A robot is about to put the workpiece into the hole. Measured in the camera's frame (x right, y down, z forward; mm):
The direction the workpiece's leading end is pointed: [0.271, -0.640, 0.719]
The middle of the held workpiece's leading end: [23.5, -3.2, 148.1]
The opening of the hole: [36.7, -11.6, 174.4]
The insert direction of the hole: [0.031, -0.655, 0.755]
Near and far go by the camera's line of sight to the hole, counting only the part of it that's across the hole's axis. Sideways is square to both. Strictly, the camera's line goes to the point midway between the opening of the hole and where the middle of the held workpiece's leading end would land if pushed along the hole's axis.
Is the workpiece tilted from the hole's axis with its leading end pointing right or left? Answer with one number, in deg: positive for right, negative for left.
14

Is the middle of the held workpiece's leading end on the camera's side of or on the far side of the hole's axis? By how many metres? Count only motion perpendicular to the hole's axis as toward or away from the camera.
camera's side, 0.0136 m

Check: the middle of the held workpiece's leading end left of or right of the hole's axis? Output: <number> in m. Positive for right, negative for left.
-0.0092
